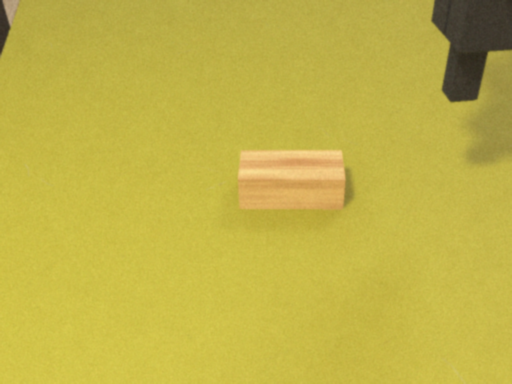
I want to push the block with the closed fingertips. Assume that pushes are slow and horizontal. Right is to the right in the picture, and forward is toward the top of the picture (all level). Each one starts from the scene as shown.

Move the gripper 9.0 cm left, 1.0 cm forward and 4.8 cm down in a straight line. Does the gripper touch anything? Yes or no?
Yes

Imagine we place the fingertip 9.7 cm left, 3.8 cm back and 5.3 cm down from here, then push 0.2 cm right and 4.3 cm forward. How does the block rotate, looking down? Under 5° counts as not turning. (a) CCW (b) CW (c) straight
b

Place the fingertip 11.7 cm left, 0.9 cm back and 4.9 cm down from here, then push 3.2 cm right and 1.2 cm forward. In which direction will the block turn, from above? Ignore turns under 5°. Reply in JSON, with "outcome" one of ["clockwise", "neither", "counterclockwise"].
{"outcome": "neither"}
